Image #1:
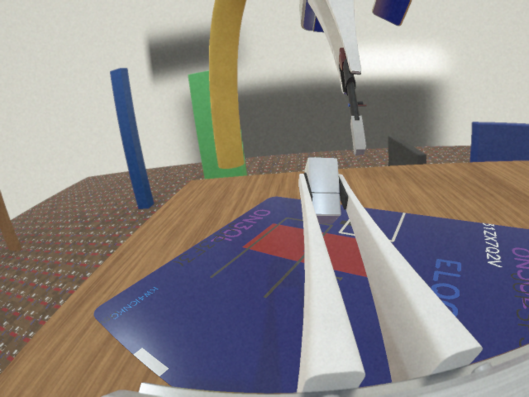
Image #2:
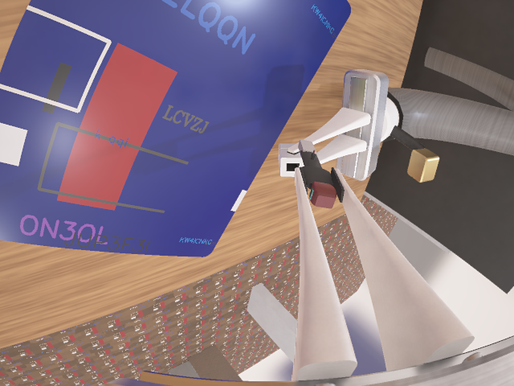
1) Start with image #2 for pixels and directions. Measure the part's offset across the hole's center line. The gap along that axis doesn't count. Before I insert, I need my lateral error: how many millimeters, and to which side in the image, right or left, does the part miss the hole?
12.5 mm, right
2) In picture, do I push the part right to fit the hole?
No
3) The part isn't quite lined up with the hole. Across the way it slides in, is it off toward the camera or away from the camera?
toward
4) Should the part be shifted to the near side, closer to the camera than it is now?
No
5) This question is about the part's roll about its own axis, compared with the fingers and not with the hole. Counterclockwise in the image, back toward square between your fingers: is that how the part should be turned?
Yes
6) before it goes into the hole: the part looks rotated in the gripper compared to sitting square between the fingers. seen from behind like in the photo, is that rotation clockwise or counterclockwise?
clockwise
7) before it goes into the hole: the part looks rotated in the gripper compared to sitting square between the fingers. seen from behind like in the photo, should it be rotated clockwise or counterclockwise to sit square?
counterclockwise
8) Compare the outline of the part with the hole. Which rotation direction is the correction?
Counterclockwise
